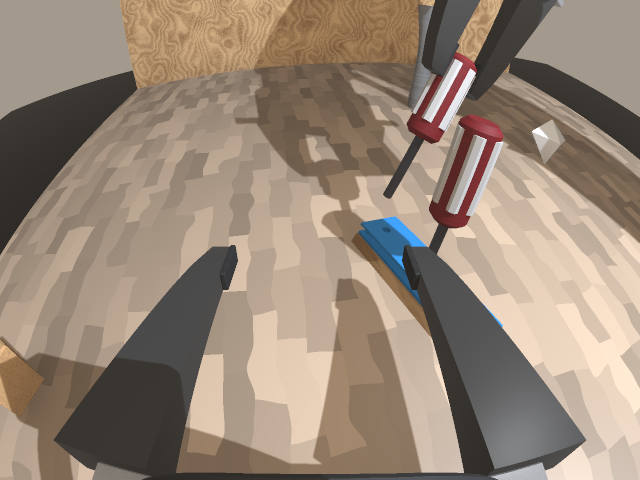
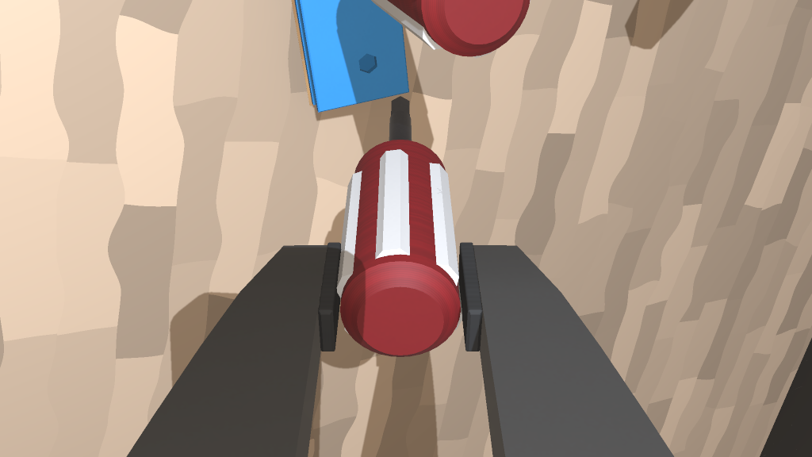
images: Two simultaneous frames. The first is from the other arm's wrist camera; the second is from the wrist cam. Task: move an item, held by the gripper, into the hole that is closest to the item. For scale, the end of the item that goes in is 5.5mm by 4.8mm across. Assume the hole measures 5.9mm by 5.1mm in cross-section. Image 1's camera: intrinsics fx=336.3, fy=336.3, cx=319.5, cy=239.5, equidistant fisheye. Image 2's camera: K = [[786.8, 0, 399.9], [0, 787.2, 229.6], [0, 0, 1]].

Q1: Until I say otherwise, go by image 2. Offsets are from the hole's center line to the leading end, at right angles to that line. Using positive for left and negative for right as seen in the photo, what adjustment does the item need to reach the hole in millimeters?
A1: +2.8 mm

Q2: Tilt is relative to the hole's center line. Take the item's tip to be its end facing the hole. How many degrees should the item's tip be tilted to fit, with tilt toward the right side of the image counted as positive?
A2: -18.6°

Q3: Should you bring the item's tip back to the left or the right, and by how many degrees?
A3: The left, 18.6°

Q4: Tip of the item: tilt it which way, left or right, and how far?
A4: 18.6° to the left

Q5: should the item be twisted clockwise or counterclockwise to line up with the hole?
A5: counterclockwise

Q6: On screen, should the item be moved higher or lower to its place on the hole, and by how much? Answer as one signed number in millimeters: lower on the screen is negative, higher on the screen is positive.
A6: +5.6 mm

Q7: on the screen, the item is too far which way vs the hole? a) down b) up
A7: a

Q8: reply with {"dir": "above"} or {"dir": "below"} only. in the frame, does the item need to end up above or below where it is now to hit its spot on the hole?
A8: {"dir": "above"}

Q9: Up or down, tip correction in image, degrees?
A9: Down 2.6°

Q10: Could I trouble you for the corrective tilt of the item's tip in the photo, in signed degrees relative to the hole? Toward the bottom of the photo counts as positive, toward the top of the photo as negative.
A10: +2.6°
